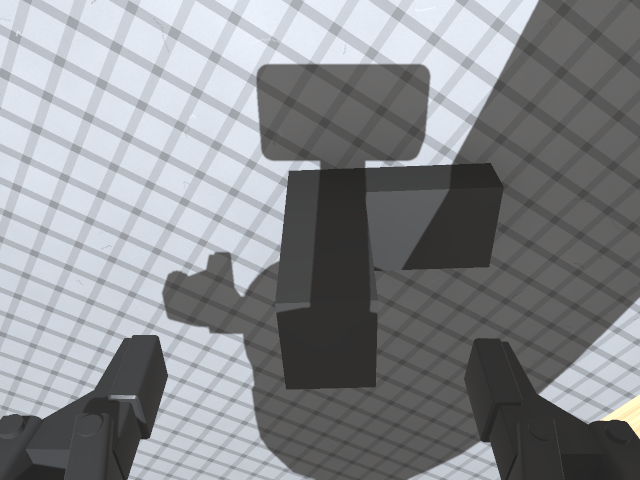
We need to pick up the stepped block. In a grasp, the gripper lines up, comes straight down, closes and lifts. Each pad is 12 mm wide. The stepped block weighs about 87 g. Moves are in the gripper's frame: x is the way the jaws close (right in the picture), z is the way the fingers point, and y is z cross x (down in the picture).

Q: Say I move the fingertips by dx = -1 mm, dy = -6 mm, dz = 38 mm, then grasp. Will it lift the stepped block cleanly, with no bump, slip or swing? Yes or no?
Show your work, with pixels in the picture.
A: Open fingertips: (190, 243) and (440, 246)
Their height above the table: 50 mm
Way in: clear.
The fingers overlap it by 22 mm from their tips.
Width at the pads: 27 mm
Once gripped, the pads press on it head-on.
Weight: about 87 g
Center of mass: (359, 251), 20 mm horizontally from the middle of where it's gripped
The pads can hold that.
Answer: Yes
